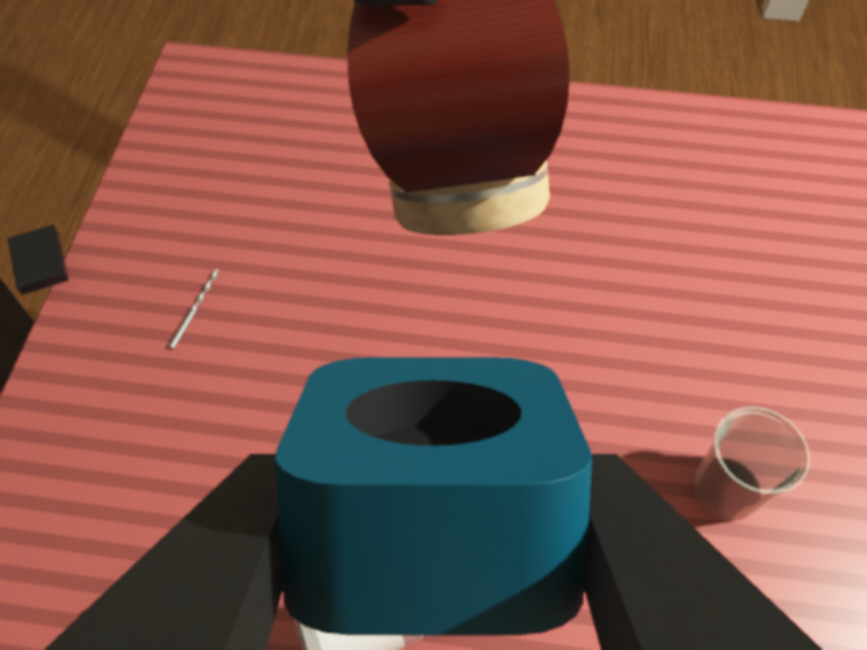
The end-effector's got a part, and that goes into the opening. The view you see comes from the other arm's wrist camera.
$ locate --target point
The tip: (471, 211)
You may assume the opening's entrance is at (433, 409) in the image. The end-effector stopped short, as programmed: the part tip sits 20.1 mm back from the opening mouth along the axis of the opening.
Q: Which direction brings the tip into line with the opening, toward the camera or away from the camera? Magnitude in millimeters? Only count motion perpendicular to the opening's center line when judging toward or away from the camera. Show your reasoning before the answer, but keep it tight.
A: Tip at (471, 211), opening at (433, 409)
Gap along the axis ≈ 20.1 mm
Pushed straight in, it lands at (469, 366)
Its miss has a component of 43.6 px away from the camera
Scale that way ≈ 2.84 px/mm
Offset = 43.6 / 2.84 = 15.4 mm
=> Toward, 15.4 mm
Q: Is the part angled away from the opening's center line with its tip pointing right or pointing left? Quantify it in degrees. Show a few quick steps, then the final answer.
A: Tip at (471, 211)
20 mm back along its center line: (452, 42)
If it were straight, that would be at (474, 40)
The difference has a component of 22.2 px left
At about 8.68 px/mm, that's 22.2 / 8.68 = 2.6 mm
Its back end leans asin(2.6 / 20) = 7° that way, so its tip points right
=> Right, 7°
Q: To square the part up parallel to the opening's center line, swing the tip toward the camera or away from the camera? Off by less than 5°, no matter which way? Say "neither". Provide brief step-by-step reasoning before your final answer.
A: If it were straight, the part would be seen about 82° from end-on
It's seen about 74° from end-on
Its back end leans 82 - 74 = 8° toward the camera, so its tip points away from the camera
=> Toward
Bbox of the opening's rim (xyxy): [345, 380, 521, 445]
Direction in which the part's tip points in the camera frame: [0.13, 0.91, 0.40]
